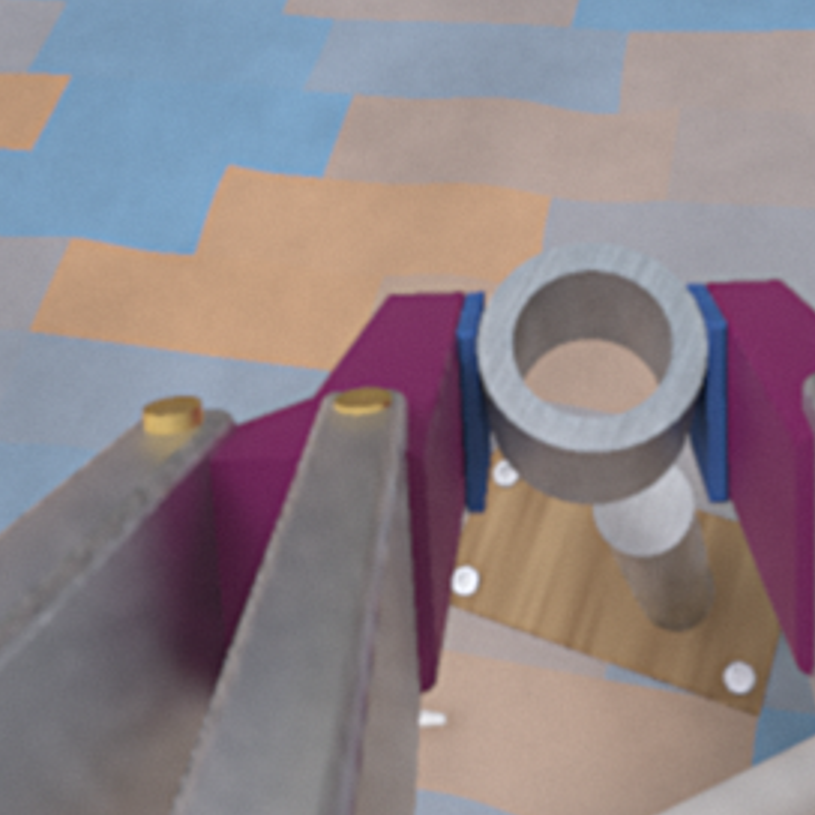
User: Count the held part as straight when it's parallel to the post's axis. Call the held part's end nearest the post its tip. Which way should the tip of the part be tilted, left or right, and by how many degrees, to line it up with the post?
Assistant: Right, 9 degrees

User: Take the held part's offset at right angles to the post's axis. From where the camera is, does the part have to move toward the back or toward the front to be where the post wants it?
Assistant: back

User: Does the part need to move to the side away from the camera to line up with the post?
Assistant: Yes

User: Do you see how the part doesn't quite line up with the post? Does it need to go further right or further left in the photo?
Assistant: It needs to go further right.

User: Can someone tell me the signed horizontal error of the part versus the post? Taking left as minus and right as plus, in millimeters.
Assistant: -1.7 mm

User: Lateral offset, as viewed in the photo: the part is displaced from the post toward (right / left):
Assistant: Left
